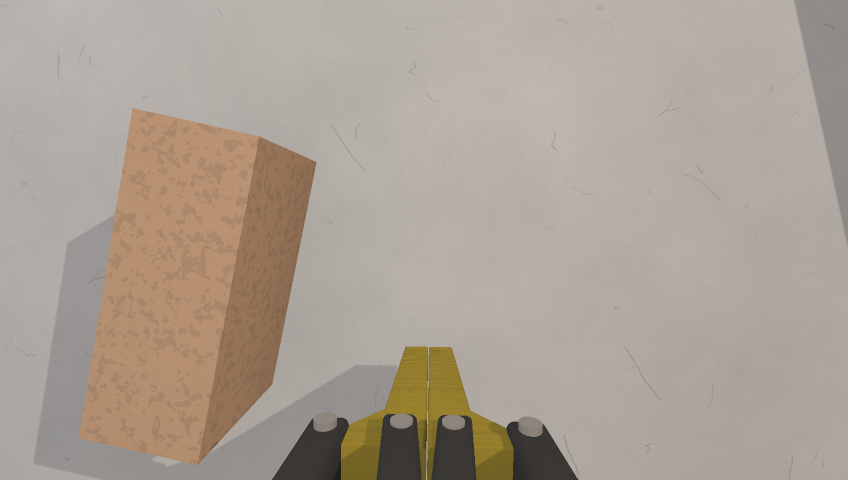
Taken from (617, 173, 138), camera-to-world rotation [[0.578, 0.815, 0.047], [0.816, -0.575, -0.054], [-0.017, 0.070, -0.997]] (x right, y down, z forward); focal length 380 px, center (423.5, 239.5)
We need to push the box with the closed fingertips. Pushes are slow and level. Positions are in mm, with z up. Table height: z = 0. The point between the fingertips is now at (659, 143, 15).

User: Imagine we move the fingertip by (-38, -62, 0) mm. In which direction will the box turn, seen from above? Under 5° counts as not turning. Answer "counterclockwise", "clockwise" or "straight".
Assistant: clockwise
